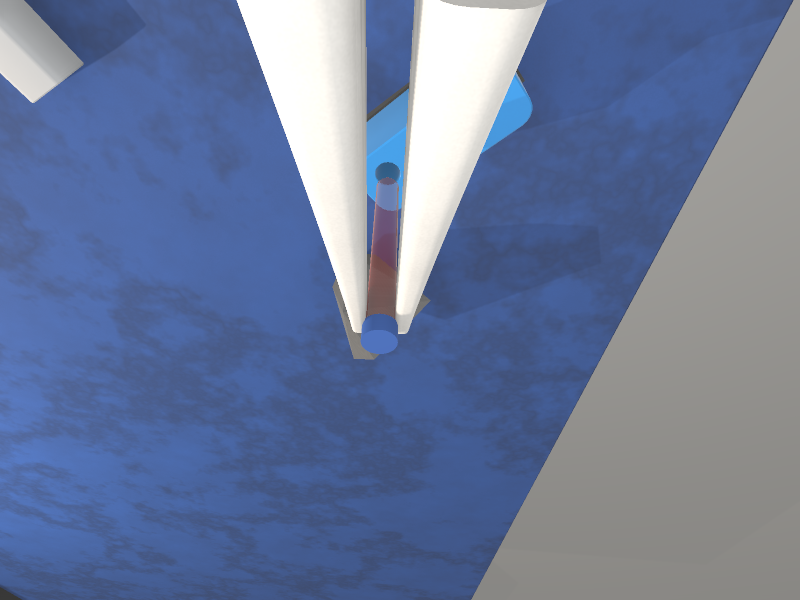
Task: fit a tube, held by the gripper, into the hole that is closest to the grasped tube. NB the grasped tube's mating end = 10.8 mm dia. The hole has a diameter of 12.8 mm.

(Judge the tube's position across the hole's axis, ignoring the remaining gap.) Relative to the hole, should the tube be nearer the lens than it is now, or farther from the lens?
Farther

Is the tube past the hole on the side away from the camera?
No

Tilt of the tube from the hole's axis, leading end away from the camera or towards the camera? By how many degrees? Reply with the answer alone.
Towards, 2°

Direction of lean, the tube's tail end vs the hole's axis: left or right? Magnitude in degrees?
Left, 1°
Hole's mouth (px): (387, 174)
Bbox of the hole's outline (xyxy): [375, 162, 400, 185]
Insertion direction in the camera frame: [-0.01, -0.67, 0.74]
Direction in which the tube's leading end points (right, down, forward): [0.01, -0.70, 0.71]
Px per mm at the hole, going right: 2.0
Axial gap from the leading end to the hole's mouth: 16 mm
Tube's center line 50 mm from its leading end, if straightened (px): (386, 247)
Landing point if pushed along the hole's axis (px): (388, 170)
